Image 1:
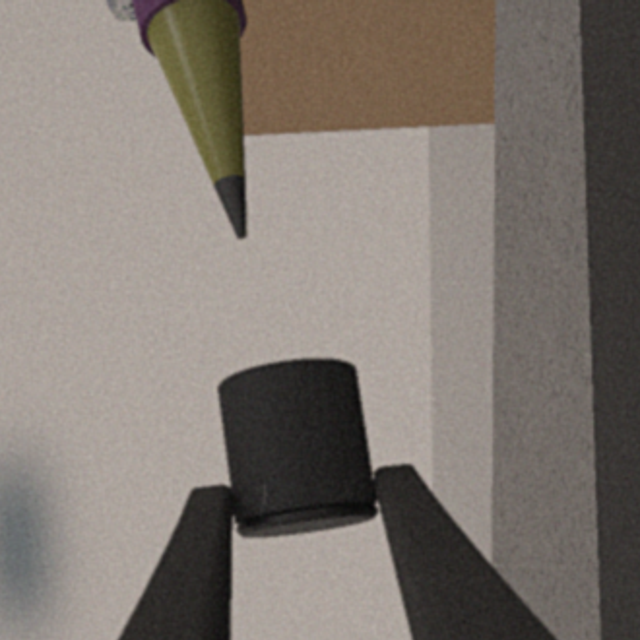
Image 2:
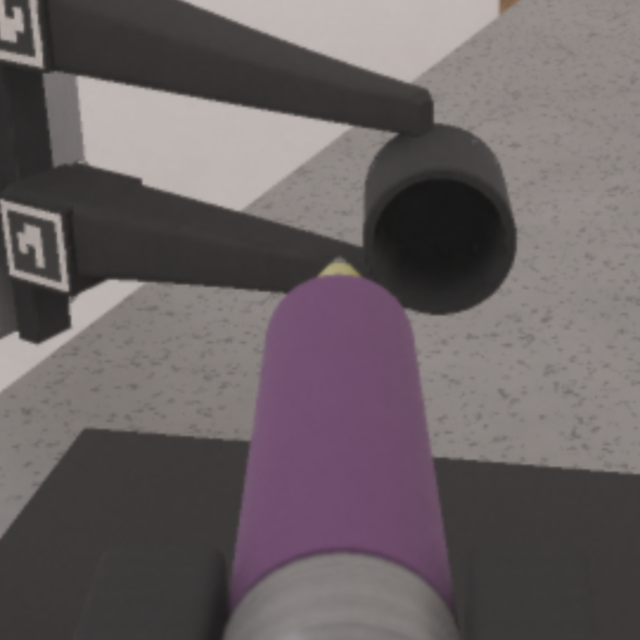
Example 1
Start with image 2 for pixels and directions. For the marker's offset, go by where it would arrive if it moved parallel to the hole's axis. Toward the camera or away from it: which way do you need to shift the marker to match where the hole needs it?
Away

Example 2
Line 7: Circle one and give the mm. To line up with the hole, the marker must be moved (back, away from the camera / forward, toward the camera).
Back, away from the camera, 4 mm

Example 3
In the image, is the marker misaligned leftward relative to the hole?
Yes

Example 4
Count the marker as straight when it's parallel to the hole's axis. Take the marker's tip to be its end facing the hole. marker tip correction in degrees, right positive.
2

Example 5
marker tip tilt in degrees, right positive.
-2

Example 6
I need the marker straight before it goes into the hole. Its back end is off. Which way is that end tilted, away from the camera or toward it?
Toward the camera.

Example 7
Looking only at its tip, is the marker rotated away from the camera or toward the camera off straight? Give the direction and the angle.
Away from the camera, 5°

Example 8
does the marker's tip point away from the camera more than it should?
yes
